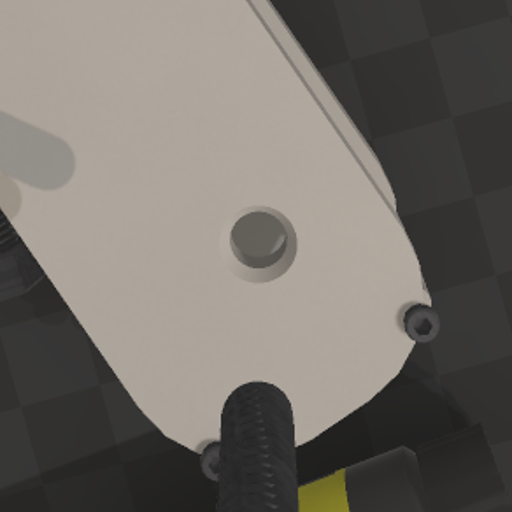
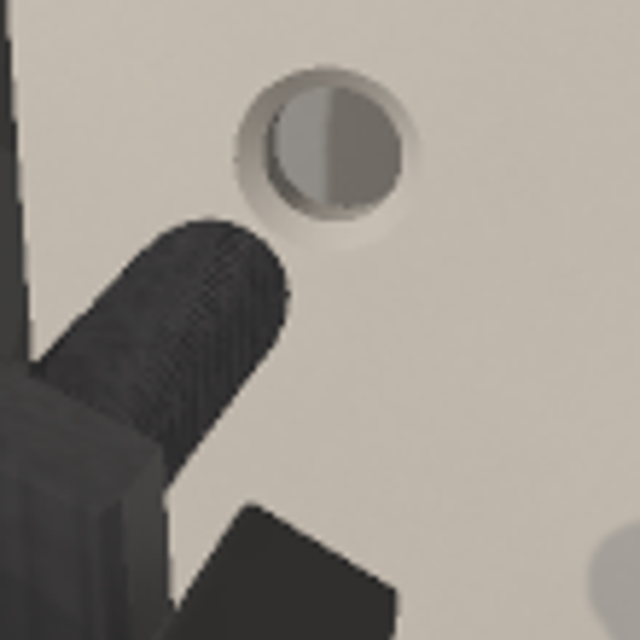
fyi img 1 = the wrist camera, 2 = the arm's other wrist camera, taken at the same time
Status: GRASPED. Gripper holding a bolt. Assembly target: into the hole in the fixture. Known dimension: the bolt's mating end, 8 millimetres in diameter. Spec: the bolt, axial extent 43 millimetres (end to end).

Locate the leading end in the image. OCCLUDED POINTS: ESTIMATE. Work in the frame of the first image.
[257, 415]
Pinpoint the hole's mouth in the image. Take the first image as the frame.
[258, 244]
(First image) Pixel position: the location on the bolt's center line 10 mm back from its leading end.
[257, 479]
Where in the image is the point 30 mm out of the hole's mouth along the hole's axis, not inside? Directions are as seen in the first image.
[258, 361]
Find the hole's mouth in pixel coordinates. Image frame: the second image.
[328, 159]
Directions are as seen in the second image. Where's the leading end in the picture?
[212, 293]
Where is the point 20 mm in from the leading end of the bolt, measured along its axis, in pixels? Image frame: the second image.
[109, 415]
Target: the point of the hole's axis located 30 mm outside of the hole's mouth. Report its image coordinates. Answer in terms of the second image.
[220, 288]
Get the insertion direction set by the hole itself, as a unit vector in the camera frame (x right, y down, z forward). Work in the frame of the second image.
[-0.01, -0.18, 0.98]
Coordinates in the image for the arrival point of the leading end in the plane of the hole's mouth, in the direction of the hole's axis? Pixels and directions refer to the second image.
[347, 134]
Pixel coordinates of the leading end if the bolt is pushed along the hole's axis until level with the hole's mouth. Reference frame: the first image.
[257, 257]
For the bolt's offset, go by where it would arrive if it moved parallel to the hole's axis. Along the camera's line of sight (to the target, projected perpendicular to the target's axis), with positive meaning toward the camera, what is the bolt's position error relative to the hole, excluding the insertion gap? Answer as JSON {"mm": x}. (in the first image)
{"mm": -2.0}
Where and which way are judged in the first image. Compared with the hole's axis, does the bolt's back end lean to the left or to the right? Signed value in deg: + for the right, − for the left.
0
